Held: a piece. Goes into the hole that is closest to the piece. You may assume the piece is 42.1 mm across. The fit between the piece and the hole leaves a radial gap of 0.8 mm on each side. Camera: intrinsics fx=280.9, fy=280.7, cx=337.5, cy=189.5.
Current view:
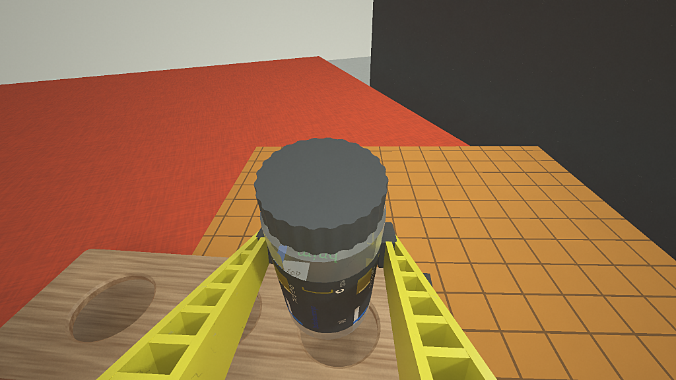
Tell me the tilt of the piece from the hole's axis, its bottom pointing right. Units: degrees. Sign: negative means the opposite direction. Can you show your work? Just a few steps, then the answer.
Bottom at [328, 296]
50 mm back along its center line: [325, 241]
If it were straight, that would be at [323, 224]
The difference has a component of 1.1 px right
At about 2.5 px/mm, that's 1.1 / 2.5 = 0.4 mm
Its tail end leans asin(0.4 / 50) = 0° that way
Answer: 0
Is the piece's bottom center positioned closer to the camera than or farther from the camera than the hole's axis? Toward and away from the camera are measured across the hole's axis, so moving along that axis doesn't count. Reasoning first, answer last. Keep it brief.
Bottom at [328, 296], hole at [338, 323]
Gap along the axis ≈ 22.7 mm
Pushed straight in, it lands at [330, 320]
Its miss has a component of 3.0 px farther from the camera
Scale that way ≈ 1.72 px/mm
Offset = 3.0 / 1.72 = 1.7 mm
Answer: farther
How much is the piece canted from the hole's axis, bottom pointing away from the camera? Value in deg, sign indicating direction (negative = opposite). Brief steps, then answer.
Bottom at [328, 296]
50 mm back along its center line: [325, 241]
If it were straight, that would be at [323, 224]
The difference has a component of 15.3 px closer to the camera
At about 1.75 px/mm, that's 15.3 / 1.75 = 8.7 mm
Its tail end leans asin(8.7 / 50) = 10° that way, so its bottom points farther from the camera
Answer: 10
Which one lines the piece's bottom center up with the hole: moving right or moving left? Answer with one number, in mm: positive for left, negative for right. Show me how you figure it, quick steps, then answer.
Bottom at [328, 296], hole at [338, 323]
Gap along the axis ≈ 22.7 mm
Pushed straight in, it lands at [330, 320]
Its miss has a component of 8.2 px left
Scale that way ≈ 1.79 px/mm
Offset = 8.2 / 1.79 = 4.6 mm
Answer: -4.6
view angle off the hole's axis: 29°
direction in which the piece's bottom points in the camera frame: [0.00, 0.70, 0.71]
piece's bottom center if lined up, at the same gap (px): [337, 299]
